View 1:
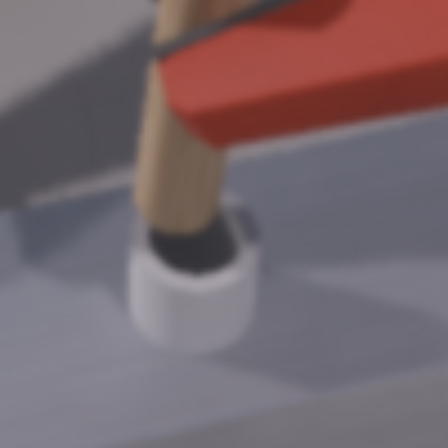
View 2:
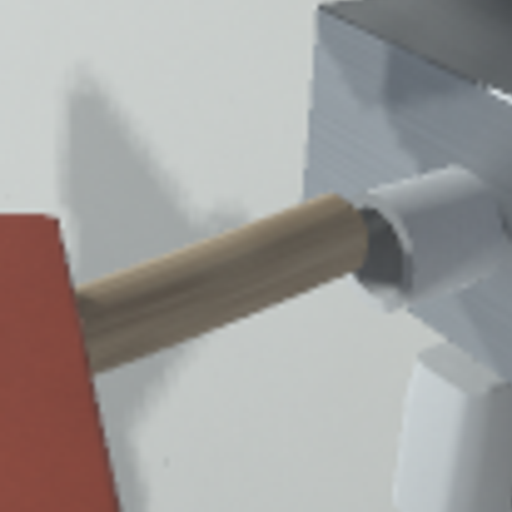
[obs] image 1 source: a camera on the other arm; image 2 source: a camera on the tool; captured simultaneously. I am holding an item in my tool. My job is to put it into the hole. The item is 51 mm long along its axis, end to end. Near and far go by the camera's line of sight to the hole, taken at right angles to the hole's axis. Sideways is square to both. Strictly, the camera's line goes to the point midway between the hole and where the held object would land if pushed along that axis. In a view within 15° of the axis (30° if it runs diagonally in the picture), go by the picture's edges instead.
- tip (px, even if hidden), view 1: (176, 202)
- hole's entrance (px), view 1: (195, 236)
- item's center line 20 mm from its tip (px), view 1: (192, 102)
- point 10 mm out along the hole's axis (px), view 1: (199, 179)
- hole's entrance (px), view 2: (373, 252)
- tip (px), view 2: (349, 228)
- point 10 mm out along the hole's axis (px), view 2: (294, 276)
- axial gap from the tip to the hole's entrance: 3 mm
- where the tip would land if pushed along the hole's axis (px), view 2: (369, 222)
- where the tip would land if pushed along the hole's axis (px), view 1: (175, 216)
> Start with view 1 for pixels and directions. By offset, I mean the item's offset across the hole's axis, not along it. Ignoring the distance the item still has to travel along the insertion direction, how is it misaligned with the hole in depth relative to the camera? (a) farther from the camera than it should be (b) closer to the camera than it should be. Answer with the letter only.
a
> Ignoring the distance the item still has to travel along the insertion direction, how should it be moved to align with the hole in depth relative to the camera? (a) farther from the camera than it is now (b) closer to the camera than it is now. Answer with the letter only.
b
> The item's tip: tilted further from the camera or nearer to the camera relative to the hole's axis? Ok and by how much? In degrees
6.2° further
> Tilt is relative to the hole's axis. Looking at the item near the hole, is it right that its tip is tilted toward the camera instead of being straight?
No
